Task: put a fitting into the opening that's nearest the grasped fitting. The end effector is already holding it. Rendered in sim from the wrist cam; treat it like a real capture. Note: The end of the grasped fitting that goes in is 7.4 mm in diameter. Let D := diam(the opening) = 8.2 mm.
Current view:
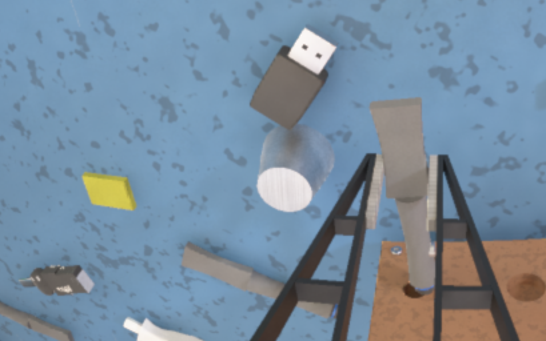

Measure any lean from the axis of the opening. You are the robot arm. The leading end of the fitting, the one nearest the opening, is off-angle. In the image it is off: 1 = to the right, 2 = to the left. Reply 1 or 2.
1
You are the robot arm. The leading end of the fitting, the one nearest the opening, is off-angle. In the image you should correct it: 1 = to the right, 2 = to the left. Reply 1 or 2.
2
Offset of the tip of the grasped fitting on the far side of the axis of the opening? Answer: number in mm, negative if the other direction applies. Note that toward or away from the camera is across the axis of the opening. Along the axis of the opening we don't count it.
-0.9
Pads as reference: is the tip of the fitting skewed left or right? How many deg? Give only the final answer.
right, 7°
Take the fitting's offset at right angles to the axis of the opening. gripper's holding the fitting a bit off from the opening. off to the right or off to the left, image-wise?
to the right
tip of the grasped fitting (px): [425, 289]
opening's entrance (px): [415, 289]
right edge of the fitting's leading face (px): [433, 289]
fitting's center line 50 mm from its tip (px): [407, 177]
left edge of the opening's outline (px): [403, 289]
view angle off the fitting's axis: 43°
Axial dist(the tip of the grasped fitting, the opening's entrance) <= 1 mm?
yes
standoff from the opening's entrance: 0.4 mm
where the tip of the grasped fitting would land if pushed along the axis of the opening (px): [425, 290]
